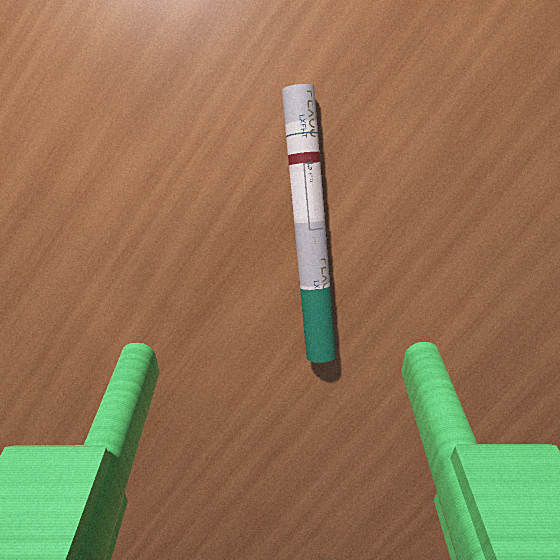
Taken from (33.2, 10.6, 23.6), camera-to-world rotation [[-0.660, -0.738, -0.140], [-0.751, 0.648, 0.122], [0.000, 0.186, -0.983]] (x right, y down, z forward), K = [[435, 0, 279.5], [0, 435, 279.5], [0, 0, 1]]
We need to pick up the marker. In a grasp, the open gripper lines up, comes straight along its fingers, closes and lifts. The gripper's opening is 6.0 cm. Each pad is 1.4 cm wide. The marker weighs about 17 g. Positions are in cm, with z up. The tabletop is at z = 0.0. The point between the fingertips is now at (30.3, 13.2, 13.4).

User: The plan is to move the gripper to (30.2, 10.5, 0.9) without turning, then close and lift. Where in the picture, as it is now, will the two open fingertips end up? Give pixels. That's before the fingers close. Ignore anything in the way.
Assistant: (262, 240) and (377, 240)

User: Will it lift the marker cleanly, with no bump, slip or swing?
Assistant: Yes.

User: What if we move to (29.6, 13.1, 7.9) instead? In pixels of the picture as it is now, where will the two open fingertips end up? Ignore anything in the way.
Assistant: (213, 315) and (374, 315)

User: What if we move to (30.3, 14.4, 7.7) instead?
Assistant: (176, 324) and (334, 324)
